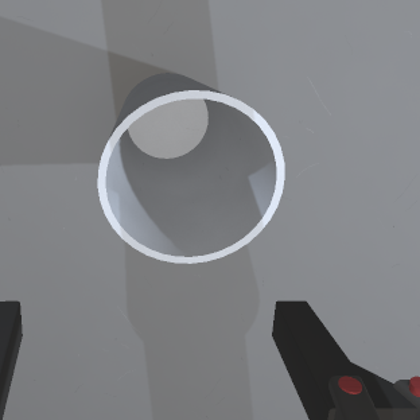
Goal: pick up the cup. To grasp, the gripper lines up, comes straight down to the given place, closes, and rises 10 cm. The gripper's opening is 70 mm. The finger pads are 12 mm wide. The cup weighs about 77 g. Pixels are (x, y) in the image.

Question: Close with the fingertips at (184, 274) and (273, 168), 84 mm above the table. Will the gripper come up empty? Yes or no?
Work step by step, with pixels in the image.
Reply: Way in: a finger hits the cup at (276, 177).
Answer: Yes
